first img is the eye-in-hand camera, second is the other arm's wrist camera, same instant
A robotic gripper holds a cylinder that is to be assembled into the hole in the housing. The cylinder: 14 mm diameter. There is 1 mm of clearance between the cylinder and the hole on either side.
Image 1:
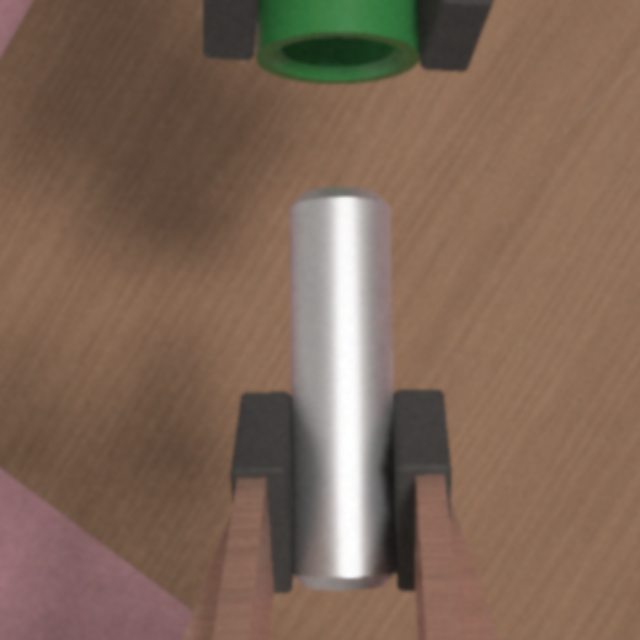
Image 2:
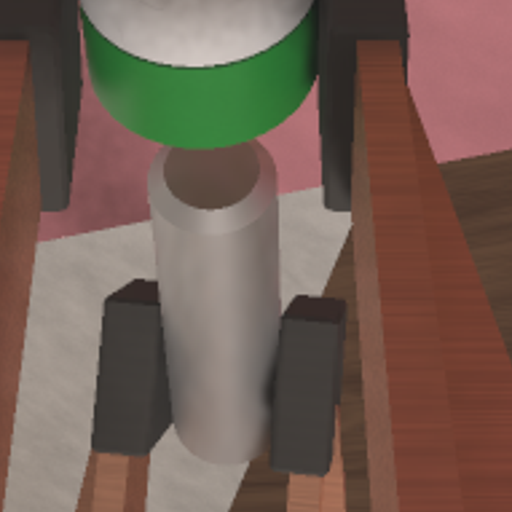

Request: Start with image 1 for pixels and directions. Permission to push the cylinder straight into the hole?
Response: Yes. It's lined up and straight, so slide it straight in.
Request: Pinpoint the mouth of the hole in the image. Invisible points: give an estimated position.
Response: [337, 59]
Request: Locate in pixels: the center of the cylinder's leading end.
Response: [339, 195]
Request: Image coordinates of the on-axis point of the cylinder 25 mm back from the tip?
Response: [342, 374]
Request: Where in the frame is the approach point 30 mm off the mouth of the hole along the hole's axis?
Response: [340, 269]
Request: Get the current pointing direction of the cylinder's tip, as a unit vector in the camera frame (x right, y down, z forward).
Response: [-0.02, -0.99, 0.12]
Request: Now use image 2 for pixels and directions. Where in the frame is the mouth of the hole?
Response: [203, 53]
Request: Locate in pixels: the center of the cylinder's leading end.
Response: [211, 169]
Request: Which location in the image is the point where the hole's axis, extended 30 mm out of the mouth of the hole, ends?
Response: [215, 225]
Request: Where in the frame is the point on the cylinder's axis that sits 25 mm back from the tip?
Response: [220, 296]
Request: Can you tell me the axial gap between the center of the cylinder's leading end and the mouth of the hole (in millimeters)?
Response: 19.5 mm
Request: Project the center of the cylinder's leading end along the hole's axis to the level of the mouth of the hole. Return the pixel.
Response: [203, 53]
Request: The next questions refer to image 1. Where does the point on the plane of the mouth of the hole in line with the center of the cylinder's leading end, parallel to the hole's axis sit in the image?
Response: [337, 59]
